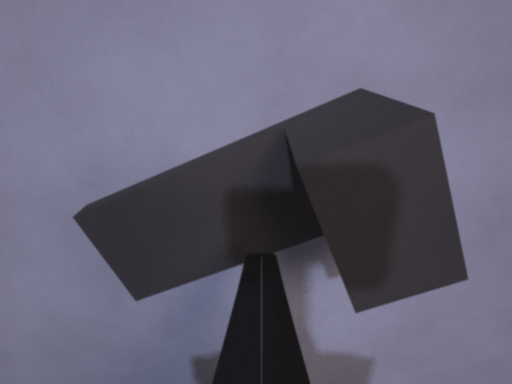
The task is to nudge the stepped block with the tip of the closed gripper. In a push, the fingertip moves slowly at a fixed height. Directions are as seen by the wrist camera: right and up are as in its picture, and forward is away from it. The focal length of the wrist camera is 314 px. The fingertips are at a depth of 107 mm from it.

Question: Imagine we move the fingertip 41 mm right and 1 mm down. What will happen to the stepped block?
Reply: It slides, and turns counterclockwise by about 15° (seen from above).

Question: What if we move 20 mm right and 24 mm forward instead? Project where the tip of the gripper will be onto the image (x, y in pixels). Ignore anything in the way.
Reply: [306, 244]

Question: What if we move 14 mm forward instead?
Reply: [260, 249]
